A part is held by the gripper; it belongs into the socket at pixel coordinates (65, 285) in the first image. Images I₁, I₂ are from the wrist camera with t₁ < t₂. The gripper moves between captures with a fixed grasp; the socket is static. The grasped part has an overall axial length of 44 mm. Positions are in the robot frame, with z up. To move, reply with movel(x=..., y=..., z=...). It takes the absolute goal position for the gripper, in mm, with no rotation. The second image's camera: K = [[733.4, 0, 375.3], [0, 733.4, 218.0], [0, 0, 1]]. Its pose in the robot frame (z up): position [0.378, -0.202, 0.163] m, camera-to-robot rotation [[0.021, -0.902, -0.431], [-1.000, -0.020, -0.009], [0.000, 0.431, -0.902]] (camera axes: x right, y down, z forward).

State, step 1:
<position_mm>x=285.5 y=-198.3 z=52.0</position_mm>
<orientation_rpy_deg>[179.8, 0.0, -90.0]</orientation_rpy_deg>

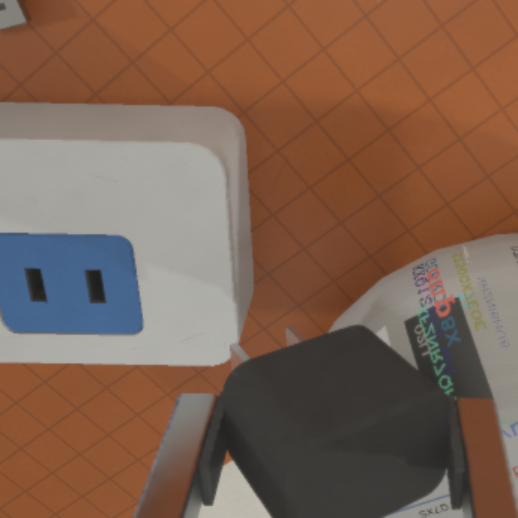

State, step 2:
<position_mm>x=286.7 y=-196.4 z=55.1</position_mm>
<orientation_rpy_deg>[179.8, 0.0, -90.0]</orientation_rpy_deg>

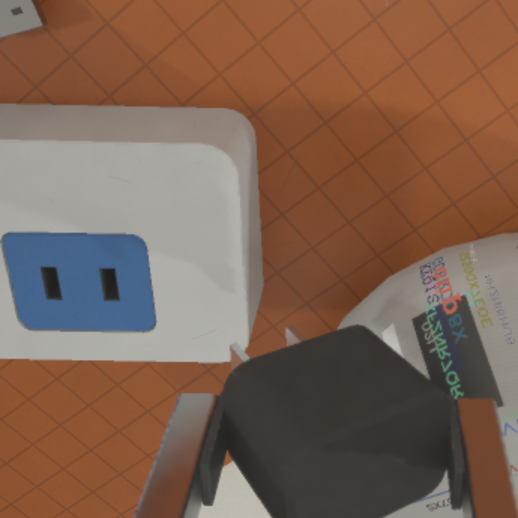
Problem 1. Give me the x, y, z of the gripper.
x=286.7 y=-196.4 z=55.1

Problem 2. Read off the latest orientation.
[179.8, 0.0, -90.0]

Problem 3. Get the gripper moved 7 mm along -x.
movel(x=279.7, y=-196.4, z=55.1)

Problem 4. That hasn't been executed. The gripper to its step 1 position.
movel(x=285.5, y=-198.3, z=52.0)
